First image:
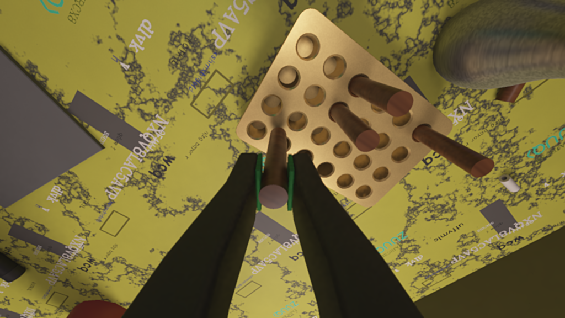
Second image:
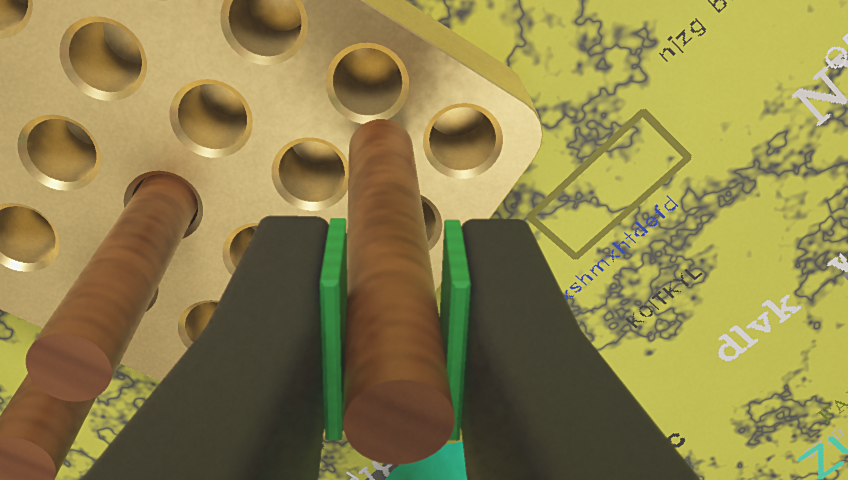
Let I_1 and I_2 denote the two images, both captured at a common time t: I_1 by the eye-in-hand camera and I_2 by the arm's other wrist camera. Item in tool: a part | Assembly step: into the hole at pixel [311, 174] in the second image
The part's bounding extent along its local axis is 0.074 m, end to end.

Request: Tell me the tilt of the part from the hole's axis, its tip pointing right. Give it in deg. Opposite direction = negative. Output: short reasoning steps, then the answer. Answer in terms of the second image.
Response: Tip at [381, 149]
50 mm back along its center line: [391, 298]
If it were straight, that would be at [375, 288]
The difference has a component of 17.4 px right
At about 7.62 px/mm, that's 17.4 / 7.62 = 2.3 mm
Its rear end leans asin(2.3 / 50) = 3° that way, so its tip points left
Answer: -3

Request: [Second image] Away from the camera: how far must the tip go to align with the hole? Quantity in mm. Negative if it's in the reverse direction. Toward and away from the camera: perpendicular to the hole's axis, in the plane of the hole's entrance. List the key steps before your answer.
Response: The second image: tip at [381, 149], hole at [311, 174]
The first image: tip at [278, 135], hole at [297, 121]
Let g be the gap along the axis, d the offset away from the second image's camera, and s the offset to the right in the second image
s ≈ 12.4 mm
In the second image it looks -7.6 mm out along the axis: 0.4 g + 0.91 d - 0.09 s = -7.6
In the first image it looks 5.0 mm out along the axis: 0.32 g - 0.84 d - 0.45 s = 5.0
Solving: g = 6.7 mm, d = -10.1 mm
Answer: 10.1

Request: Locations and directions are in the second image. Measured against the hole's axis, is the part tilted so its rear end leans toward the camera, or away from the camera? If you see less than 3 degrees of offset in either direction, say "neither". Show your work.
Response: If it were straight, the part would be seen about 21° from end-on
It's seen about 23° from end-on
Its rear end leans 23 - 21 = 2° away from the camera, so its tip points toward the camera
Answer: neither
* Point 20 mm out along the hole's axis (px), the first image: [300, 131]
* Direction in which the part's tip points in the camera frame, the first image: [0.01, -0.44, 0.90]
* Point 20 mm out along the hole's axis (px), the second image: [300, 219]
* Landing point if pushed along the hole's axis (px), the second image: [381, 136]
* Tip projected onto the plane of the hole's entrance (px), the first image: [278, 131]

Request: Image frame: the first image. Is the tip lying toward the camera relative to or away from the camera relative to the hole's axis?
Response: Away

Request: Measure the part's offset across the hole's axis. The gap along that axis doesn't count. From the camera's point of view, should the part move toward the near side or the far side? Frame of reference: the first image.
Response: Toward the near side.

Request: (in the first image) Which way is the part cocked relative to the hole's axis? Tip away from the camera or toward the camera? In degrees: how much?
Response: 2 degrees away

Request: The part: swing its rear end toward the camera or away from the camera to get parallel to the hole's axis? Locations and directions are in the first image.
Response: Away
